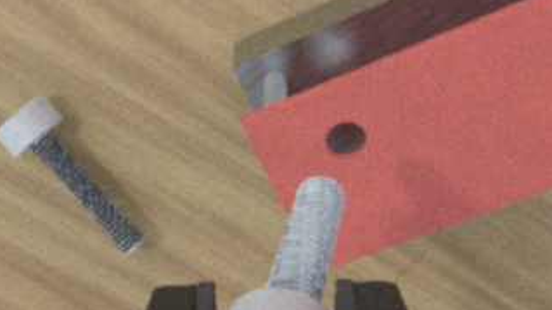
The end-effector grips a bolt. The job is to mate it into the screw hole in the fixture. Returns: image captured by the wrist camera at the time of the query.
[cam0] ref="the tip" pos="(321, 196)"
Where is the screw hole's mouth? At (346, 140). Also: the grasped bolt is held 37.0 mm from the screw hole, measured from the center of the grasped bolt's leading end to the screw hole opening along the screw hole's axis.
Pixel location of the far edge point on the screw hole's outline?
(348, 159)
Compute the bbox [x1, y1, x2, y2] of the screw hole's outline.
[325, 121, 367, 159]
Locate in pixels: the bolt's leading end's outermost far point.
(324, 217)
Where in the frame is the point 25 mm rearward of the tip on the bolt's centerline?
(295, 288)
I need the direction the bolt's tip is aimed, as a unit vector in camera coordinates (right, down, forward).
[0.19, -0.59, 0.79]
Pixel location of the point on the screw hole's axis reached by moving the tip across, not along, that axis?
(362, 246)
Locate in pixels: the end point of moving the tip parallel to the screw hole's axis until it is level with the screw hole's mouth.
(312, 96)
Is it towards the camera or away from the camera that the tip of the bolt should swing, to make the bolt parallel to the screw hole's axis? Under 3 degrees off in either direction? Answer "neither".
neither
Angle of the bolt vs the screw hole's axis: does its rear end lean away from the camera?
no
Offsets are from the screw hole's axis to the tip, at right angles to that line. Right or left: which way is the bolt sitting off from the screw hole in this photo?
left
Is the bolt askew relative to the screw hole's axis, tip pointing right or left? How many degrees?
right, 11 degrees
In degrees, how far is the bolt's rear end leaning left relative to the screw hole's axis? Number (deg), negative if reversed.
11
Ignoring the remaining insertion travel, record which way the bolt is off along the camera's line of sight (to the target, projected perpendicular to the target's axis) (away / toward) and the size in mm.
Toward, 10.6 mm
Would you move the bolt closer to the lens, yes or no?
No
